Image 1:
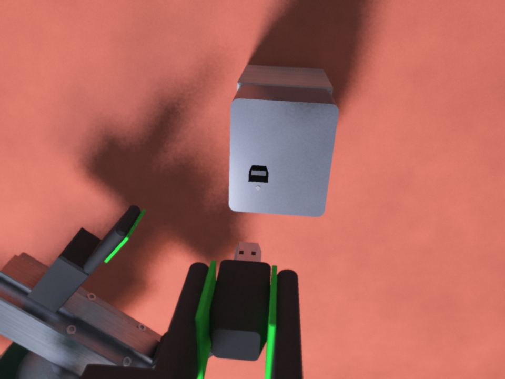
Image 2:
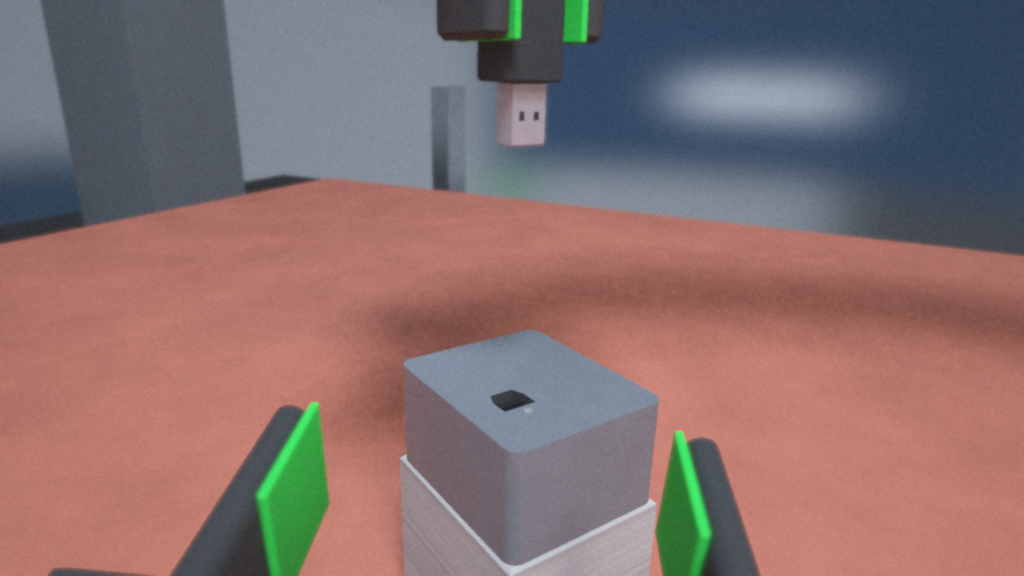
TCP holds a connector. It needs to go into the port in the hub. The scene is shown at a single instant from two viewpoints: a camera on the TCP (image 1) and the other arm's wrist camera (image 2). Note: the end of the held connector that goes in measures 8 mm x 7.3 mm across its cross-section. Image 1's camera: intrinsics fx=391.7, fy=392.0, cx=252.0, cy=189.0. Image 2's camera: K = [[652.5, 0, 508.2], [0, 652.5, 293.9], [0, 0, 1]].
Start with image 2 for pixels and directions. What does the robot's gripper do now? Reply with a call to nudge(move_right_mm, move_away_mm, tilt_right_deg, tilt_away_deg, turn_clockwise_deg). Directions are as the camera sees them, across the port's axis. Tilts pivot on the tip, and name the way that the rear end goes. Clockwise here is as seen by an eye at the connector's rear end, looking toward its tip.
nudge(-0.2, -0.1, 0, 0, 0)
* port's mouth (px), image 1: (258, 173)
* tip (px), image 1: (248, 251)
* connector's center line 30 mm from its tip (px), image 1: (238, 325)
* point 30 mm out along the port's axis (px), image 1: (254, 206)
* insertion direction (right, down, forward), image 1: [0.07, -0.44, 0.89]
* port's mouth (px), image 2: (510, 399)
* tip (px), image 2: (517, 143)
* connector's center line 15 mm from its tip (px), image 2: (519, 66)
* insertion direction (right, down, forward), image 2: [-0.02, 0.94, 0.33]
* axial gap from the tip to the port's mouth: 58.6 mm
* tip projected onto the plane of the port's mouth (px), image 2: (511, 399)
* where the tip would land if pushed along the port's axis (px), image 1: (259, 173)
